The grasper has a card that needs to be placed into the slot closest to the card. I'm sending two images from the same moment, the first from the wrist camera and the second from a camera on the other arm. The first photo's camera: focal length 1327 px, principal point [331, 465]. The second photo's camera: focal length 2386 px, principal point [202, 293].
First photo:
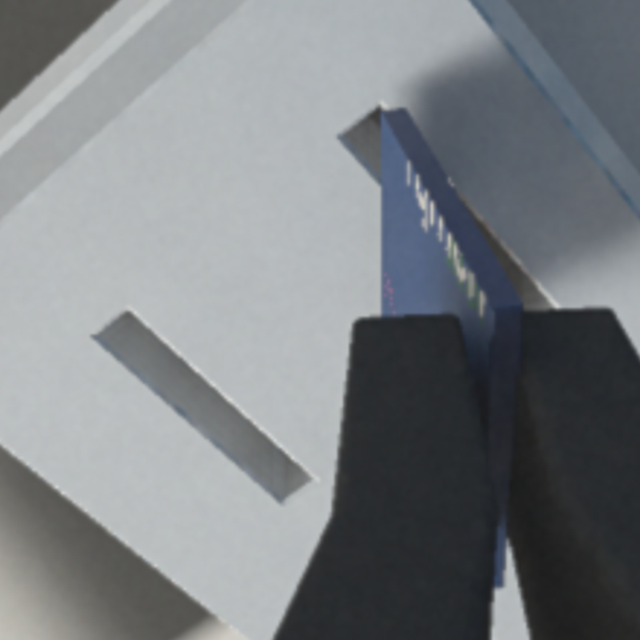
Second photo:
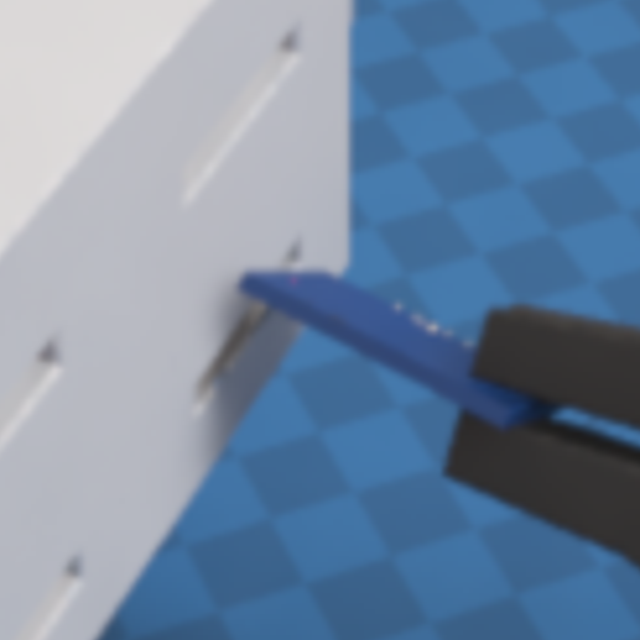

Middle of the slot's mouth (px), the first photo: [455, 229]
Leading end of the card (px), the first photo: [392, 240]
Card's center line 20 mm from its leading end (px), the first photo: [452, 365]
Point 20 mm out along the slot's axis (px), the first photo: [482, 350]
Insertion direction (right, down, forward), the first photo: [-0.03, -0.60, 0.80]
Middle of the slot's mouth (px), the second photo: [250, 322]
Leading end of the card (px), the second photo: [280, 277]
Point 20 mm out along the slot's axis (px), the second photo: [419, 377]
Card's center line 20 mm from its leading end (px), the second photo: [439, 360]
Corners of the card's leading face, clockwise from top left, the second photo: [242, 270], [321, 268], [314, 284], [234, 288]
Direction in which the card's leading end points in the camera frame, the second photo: [-0.83, -0.43, 0.34]
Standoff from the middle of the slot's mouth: 2 mm
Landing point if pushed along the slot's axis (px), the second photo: [264, 272]
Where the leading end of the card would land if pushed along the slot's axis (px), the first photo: [391, 230]
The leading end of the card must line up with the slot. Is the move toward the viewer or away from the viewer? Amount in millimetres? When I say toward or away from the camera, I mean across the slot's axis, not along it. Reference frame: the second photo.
1 mm away
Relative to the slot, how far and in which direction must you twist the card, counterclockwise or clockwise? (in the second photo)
Twist it 39° counterclockwise.
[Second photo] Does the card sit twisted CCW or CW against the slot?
It sits twisted 39° CW.
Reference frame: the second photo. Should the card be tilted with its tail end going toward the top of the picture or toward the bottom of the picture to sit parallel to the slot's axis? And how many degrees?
9 degrees up
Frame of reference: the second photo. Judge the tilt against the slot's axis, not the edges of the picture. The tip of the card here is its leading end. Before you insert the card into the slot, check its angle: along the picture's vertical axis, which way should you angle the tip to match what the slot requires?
Down
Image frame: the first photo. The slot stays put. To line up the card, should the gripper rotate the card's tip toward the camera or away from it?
Rotate the tip 2° away from the camera.
